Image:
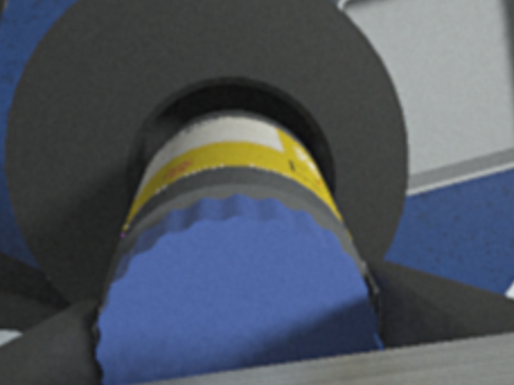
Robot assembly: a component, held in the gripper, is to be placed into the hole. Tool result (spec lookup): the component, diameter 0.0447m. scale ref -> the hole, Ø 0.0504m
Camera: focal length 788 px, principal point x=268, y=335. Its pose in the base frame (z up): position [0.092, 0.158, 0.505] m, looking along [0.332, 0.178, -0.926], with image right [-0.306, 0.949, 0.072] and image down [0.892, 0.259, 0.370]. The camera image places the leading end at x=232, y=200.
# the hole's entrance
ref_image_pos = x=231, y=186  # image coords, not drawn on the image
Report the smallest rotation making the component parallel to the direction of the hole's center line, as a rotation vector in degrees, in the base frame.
[0, 0, 0]

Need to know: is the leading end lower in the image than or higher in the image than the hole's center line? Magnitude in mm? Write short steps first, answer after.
Leading end at x=232, y=200, hole at x=231, y=186
Gap along the axis ≈ 4.9 mm
Pushed straight in, it lands at x=232, y=195
Its miss has a component of 9.7 px toward the bottom of the picture
Scale that way ≈ 3.82 px/mm
Offset = 9.7 / 3.82 = 2.5 mm
=> 2.5 mm lower

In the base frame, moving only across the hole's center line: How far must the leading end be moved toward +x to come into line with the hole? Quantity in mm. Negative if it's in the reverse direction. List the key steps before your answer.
Move to the right ≈ -0.1 mm, along [-0.31, 0.95, 0.02]
Move toward the bottom of the picture ≈ -2.5 mm, along [0.95, 0.31, -0.05]
x: -0.1 × -0.31 + -2.5 × 0.95 = -2.3 mm
=> -2.3

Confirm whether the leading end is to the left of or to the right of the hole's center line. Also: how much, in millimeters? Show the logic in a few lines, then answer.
Leading end at x=232, y=200, hole at x=231, y=186
Gap along the axis ≈ 4.9 mm
Pushed straight in, it lands at x=232, y=195
Its miss has a component of 0.3 px to the right
Scale that way ≈ 3.88 px/mm
Offset = 0.3 / 3.88 = 0.1 mm
=> 0.1 mm right

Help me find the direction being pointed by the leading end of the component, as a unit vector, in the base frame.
[-0.05, 0.00, -1.00]

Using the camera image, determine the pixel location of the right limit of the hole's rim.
x=328, y=184

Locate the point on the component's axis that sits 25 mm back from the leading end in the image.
x=233, y=229

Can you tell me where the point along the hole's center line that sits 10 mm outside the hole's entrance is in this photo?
x=232, y=195

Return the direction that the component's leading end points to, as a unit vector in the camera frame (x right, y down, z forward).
[-0.05, -0.41, 0.91]

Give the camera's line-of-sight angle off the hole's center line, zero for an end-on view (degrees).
14

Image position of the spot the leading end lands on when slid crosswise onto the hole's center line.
x=231, y=190
